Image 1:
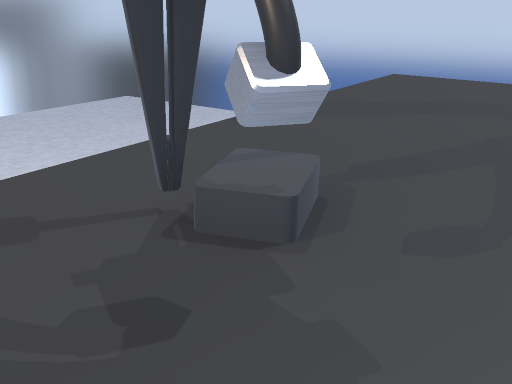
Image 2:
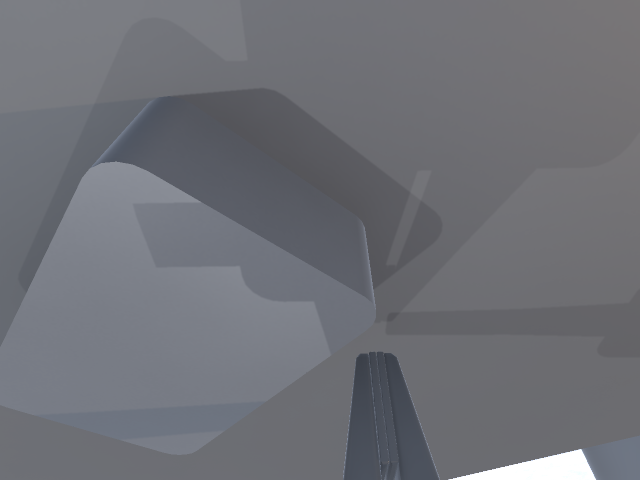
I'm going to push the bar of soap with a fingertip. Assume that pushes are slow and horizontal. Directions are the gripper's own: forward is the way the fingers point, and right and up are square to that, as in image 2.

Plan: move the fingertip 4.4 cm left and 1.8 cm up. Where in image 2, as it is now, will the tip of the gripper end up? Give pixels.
(209, 324)

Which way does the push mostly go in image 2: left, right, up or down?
left

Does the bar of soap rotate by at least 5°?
No

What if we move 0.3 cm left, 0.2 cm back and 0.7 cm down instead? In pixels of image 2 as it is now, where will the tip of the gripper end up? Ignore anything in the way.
(365, 383)

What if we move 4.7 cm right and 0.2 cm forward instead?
(537, 354)
